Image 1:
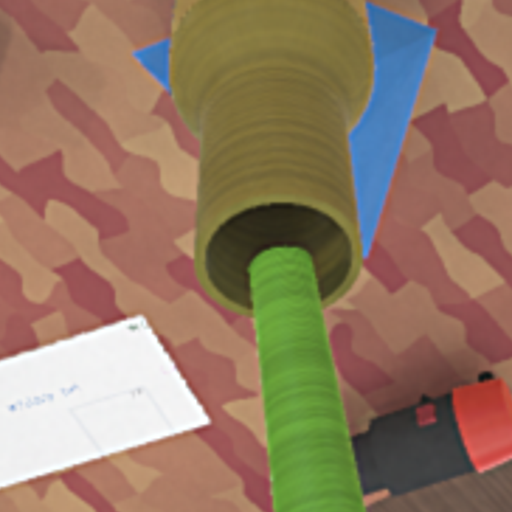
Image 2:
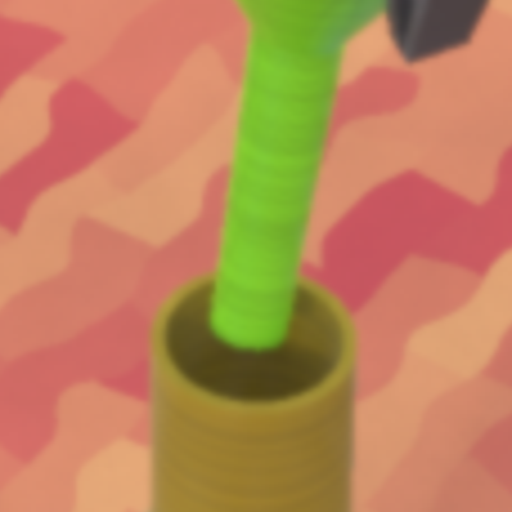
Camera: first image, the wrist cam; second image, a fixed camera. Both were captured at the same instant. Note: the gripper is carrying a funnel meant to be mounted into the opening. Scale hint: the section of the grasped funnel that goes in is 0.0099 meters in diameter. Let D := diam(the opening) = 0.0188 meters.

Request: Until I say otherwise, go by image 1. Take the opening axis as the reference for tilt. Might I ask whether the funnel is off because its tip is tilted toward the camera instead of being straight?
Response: Yes
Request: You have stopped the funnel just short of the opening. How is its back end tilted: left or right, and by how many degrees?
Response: Right, 6°
